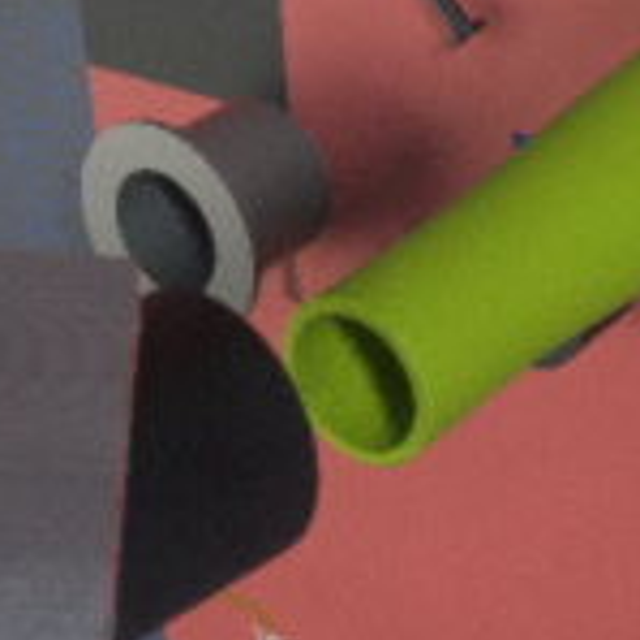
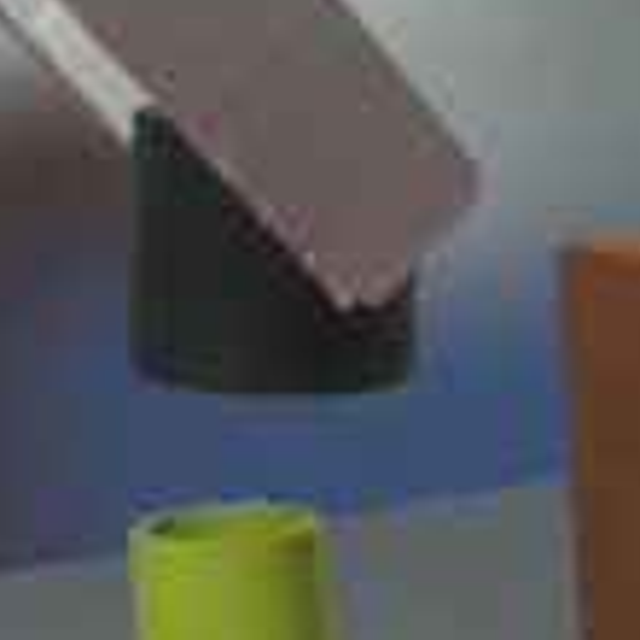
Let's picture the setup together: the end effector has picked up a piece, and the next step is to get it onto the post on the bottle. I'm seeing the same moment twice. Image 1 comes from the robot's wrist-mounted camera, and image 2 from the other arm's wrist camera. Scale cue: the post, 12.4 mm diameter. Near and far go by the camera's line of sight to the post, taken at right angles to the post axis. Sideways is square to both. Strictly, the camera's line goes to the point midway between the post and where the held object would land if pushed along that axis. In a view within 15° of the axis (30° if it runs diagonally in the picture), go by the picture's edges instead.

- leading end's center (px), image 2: [270, 371]
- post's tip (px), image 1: [353, 384]
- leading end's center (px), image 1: [215, 423]

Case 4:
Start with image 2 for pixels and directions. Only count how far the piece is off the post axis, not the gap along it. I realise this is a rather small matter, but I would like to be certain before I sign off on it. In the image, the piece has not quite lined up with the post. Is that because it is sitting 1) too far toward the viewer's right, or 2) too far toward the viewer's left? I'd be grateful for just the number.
1

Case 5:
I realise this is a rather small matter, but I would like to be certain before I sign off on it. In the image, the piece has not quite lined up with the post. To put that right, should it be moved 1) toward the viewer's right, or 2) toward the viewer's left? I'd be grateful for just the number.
2
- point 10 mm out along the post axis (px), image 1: [254, 455]
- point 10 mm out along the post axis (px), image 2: [213, 366]
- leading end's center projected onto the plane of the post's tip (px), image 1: [308, 359]

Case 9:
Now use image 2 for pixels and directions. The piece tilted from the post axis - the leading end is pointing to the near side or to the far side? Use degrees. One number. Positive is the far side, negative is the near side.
2
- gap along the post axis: 9.3 mm

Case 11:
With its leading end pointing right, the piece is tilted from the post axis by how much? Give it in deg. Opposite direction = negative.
-5

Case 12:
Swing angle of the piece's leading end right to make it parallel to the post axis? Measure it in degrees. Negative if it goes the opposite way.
5

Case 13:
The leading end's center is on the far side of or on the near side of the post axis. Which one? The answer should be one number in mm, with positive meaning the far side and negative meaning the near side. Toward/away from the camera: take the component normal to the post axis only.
1.0

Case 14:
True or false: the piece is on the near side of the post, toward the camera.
False
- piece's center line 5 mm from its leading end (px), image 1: [156, 454]
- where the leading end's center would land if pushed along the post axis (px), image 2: [281, 515]
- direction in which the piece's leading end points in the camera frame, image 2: [-0.02, 0.99, 0.11]
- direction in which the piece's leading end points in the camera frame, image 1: [0.64, -0.39, 0.67]
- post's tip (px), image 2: [224, 522]
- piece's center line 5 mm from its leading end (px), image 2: [272, 292]
